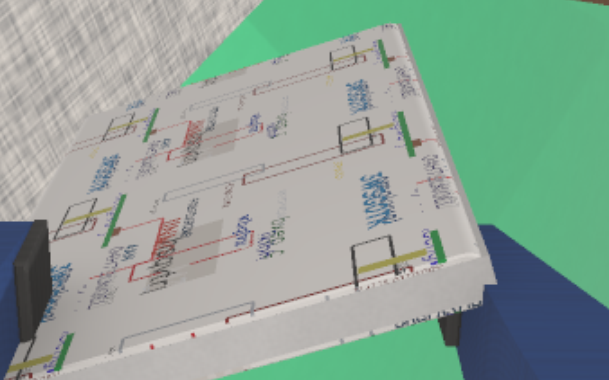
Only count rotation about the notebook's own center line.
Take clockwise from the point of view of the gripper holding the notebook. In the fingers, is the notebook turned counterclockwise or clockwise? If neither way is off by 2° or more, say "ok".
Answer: counterclockwise

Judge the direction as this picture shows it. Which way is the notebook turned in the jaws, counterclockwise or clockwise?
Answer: counterclockwise
